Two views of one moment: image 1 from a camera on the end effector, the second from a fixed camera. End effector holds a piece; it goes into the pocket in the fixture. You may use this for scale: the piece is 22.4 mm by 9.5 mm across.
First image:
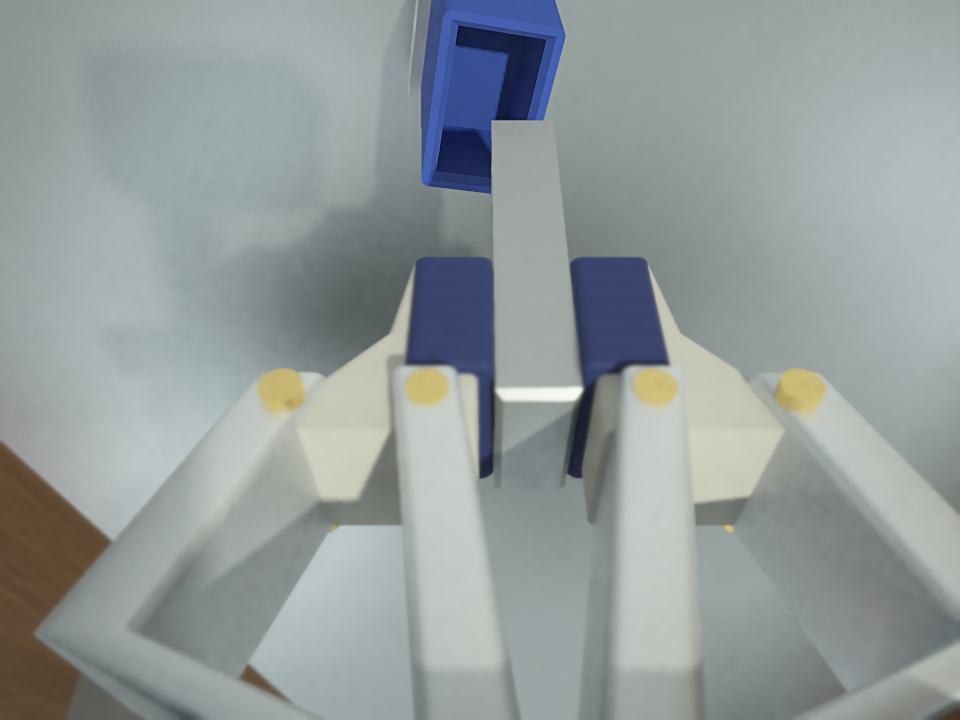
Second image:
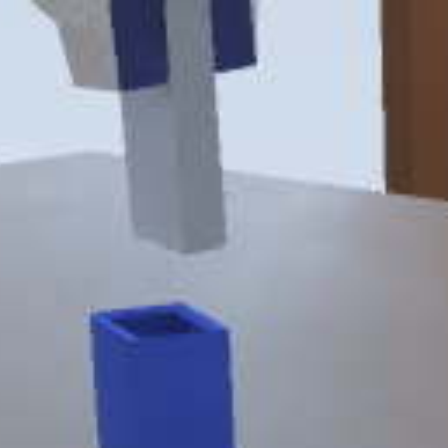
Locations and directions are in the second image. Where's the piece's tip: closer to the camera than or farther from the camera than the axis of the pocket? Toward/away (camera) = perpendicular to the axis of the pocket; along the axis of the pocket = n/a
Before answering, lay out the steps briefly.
The second image: leading end at [179, 242], pocket at [157, 320]
The first image: leading end at [519, 176], pocket at [488, 113]
Let g be the gap along the axis, d the offset away from the second image's camera, and s the offset to the right in the second image
s ≈ 5.1 mm
In the second image it looks 14.9 mm out along the axis: 0.98 g + 0.19 d = 14.9
In the first image it looks 10.5 mm out along the axis: 0.5 g - 0.73 d + 0.47 s = 10.5
Solving: g = 15.3 mm, d = -0.6 mm
=> Closer
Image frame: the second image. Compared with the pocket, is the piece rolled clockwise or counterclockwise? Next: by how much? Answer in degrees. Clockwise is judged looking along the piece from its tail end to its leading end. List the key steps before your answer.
Across its leading end, its midline runs from [162, 246] to [196, 238]
Matched to the pocket, that would run from [160, 245] to [197, 239]
So it's rolled about 11° counterclockwise
=> Counterclockwise, 11°
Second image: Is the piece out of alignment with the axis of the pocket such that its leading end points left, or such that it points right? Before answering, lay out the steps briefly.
Leading end at [179, 242]
30 mm back along its center line: [166, 88]
If it were straight, that would be at [170, 86]
The difference has a component of 4.1 px left
At about 5.17 px/mm, that's 4.1 / 5.17 = 0.8 mm
Its tail end leans asin(0.8 / 30) = 2° that way, so its leading end points right
=> Right
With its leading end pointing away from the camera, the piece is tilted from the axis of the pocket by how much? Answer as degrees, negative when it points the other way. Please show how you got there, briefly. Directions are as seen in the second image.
If it were straight, the piece would be seen about 81° from end-on
It's seen about 77° from end-on
Its tail end leans 81 - 77 = 4° closer to the camera, so its leading end points farther from the camera
=> +4
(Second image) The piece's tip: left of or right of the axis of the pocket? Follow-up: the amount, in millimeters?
Right, 5.1 mm
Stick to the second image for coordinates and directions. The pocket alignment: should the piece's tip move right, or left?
Left
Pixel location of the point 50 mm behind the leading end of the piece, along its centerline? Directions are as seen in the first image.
[533, 431]
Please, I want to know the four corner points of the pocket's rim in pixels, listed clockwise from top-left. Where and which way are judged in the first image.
[458, 28], [547, 43], [512, 184], [436, 175]
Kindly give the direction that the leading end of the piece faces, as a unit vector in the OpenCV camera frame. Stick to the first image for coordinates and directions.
[-0.01, -0.79, 0.61]
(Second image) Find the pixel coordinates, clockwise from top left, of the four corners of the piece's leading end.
[138, 237], [172, 230], [221, 247], [186, 255]
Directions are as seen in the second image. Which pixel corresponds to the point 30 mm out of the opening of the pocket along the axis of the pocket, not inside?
[149, 168]
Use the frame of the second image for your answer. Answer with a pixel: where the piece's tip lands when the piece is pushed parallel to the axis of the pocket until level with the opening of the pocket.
[183, 319]
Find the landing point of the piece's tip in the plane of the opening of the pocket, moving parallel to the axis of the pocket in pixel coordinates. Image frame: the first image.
[511, 127]
